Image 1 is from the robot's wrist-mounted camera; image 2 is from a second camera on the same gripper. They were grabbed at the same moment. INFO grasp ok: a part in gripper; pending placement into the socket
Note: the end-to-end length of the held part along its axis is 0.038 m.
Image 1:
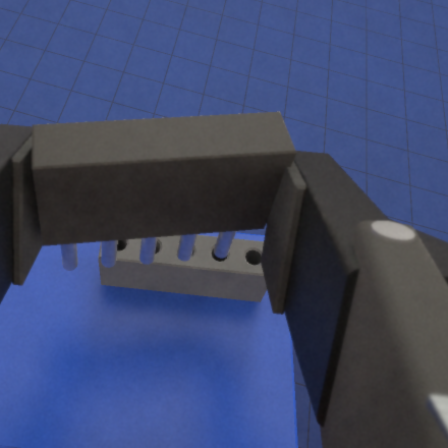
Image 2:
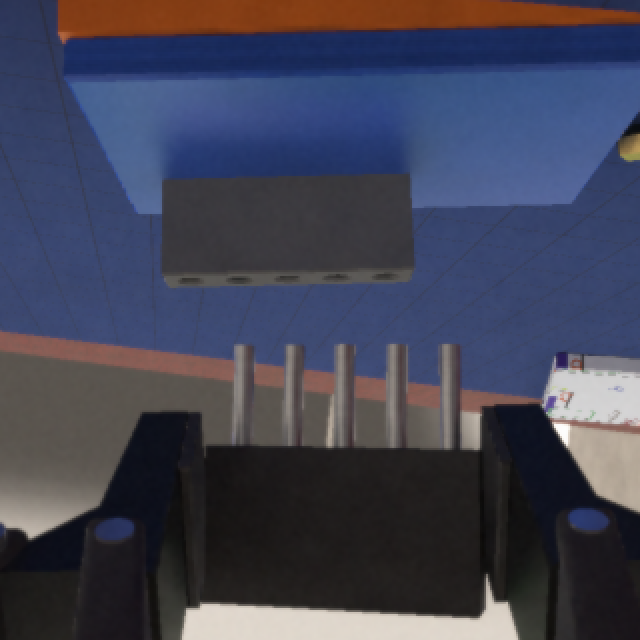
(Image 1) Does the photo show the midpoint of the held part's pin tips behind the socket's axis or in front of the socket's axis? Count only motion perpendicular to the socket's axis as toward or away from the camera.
in front
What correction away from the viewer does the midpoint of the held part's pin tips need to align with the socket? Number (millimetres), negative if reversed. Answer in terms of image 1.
9.3
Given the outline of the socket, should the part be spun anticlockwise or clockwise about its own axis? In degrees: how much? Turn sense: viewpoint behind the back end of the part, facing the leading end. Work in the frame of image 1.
clockwise, 13 degrees
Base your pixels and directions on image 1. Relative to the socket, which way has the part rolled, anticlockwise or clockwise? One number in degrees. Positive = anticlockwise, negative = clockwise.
13
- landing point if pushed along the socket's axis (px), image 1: [145, 281]
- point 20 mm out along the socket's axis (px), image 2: [290, 400]
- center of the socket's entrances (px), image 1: [185, 249]
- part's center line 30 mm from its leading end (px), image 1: [159, 169]
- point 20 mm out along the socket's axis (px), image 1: [193, 207]
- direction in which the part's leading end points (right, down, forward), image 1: [-0.05, 0.65, 0.76]
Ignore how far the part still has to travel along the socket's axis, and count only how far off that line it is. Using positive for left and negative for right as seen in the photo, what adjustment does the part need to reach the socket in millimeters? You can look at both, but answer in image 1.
-8.4 mm
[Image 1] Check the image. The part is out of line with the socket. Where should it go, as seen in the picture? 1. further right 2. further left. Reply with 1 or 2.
1
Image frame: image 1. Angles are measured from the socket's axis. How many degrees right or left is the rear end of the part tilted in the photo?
2° right.
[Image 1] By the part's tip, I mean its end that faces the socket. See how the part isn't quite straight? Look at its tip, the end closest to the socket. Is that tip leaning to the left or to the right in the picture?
Left
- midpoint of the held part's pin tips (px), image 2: [345, 345]
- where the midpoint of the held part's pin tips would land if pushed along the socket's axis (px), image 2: [342, 263]
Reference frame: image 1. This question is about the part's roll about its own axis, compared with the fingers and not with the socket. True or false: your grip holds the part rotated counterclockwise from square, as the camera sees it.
True
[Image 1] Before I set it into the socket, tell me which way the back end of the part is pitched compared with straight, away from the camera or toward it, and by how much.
Away from the camera by 5°
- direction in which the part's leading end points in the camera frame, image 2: [0.02, -0.98, 0.20]
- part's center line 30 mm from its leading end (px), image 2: [342, 548]
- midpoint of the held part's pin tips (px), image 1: [146, 257]
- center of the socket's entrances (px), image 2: [288, 279]
